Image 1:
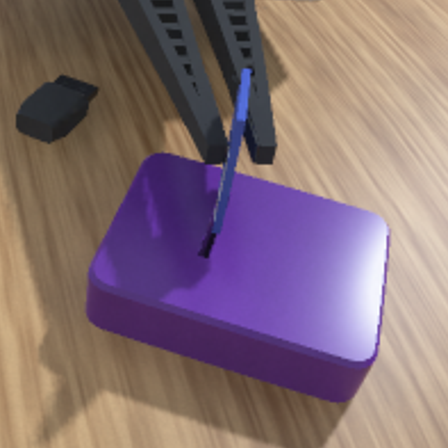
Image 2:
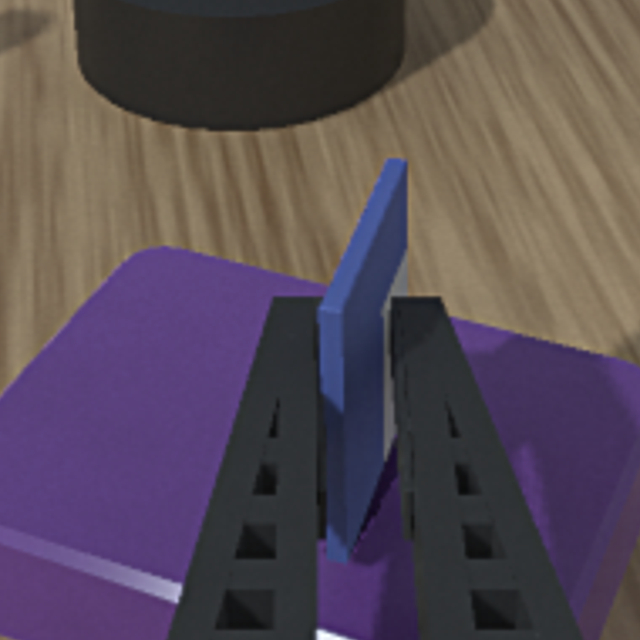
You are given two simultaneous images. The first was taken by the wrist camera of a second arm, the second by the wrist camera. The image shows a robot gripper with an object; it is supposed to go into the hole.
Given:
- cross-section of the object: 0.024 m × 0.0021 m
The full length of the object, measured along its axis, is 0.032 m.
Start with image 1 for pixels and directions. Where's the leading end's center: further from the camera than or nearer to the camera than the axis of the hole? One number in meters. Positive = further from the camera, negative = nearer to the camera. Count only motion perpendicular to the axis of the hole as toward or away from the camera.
0.0039

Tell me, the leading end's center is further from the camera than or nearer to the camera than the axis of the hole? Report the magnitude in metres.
Further, 0.0039 m

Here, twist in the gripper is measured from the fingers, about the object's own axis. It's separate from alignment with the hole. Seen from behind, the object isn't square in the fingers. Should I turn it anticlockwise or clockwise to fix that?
anticlockwise

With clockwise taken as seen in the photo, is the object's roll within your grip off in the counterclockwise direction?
No

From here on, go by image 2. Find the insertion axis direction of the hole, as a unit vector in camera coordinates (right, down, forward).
[0.01, 0.87, 0.50]

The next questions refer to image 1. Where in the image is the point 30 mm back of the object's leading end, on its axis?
[242, 100]

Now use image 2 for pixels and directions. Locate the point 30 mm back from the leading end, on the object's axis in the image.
[366, 246]

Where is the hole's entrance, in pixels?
[381, 477]

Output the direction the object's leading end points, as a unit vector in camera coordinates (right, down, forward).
[0.03, 0.84, 0.54]

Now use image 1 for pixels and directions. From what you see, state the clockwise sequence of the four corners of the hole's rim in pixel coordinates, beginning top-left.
[221, 192], [230, 194], [208, 257], [198, 254]

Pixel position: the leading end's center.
[220, 203]

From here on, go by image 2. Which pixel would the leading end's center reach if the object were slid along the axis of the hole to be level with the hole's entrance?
[368, 501]

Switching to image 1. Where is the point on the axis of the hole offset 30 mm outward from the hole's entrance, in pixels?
[236, 126]

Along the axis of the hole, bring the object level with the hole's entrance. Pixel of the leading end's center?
[218, 213]

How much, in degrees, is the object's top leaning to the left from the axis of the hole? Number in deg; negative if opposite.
0.0

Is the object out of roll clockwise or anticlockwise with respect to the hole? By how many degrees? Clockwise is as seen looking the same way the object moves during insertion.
Anticlockwise, 7.0 degrees

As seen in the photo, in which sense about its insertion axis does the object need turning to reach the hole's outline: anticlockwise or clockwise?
clockwise

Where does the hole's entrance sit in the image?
[215, 223]

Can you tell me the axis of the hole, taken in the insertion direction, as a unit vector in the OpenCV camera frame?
[0.00, 0.71, 0.70]

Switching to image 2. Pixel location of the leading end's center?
[369, 477]

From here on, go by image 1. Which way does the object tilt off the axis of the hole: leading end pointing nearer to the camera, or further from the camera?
Nearer

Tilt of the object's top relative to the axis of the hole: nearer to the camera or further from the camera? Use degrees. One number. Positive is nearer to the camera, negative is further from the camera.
-3.2

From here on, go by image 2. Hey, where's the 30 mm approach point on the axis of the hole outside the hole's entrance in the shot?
[385, 243]

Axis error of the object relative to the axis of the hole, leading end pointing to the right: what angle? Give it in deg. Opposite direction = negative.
0.9
